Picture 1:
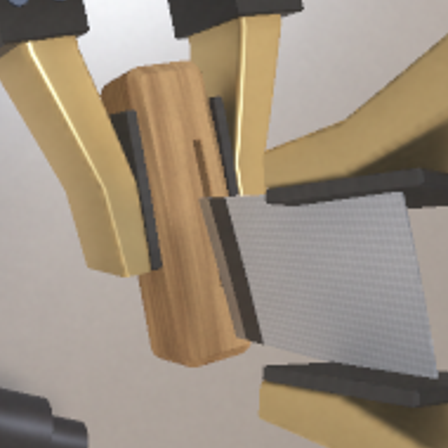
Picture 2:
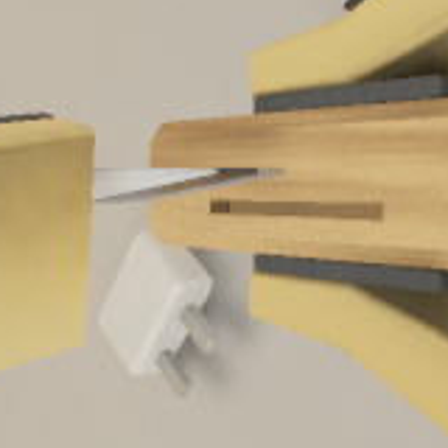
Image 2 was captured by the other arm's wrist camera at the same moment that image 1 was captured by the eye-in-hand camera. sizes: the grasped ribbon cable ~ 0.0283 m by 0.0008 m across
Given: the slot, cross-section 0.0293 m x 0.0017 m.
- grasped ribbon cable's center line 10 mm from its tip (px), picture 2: [143, 187]
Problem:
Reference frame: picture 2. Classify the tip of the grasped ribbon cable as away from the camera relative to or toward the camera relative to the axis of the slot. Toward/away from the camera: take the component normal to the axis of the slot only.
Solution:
away
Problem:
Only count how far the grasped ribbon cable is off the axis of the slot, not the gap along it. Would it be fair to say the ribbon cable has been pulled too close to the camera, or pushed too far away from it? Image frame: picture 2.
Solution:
pushed
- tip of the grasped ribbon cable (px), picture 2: [208, 187]
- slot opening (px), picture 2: [286, 208]
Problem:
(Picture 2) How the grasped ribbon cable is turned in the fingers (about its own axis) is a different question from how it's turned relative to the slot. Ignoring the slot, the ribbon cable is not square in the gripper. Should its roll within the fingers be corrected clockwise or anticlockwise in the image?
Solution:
Clockwise
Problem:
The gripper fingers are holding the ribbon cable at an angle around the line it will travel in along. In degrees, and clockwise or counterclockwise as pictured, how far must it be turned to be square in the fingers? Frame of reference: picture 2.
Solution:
21 degrees, clockwise
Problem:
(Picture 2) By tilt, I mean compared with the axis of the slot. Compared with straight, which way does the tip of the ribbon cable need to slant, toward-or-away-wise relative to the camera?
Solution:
Away from the camera
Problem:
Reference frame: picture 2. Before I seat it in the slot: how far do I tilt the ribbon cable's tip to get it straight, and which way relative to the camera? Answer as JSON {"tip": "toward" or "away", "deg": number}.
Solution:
{"tip": "away", "deg": 2}
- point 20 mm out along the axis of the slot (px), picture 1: [266, 208]
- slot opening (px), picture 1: [212, 213]
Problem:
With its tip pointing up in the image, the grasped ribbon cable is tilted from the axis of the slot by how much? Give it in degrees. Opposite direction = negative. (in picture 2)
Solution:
0
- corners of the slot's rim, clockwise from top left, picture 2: [207, 199], [381, 203], [381, 219], [207, 212]
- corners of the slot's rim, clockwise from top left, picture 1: [193, 141], [200, 140], [228, 285], [221, 287]
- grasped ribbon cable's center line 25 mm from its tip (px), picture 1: [294, 277]
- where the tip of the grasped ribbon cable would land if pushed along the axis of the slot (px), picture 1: [210, 268]
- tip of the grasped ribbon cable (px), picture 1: [219, 268]
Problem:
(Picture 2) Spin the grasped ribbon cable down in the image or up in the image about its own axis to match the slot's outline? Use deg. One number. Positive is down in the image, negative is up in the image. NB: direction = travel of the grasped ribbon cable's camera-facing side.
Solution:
7
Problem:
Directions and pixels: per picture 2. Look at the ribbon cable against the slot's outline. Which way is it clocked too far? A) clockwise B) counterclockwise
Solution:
B
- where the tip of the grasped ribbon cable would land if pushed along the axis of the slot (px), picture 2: [228, 187]
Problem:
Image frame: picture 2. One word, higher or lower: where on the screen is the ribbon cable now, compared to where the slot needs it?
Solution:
higher
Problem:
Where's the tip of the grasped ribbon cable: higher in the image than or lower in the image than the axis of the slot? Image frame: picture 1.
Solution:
lower
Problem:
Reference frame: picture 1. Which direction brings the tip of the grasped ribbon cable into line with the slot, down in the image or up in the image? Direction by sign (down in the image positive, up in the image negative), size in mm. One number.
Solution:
-11
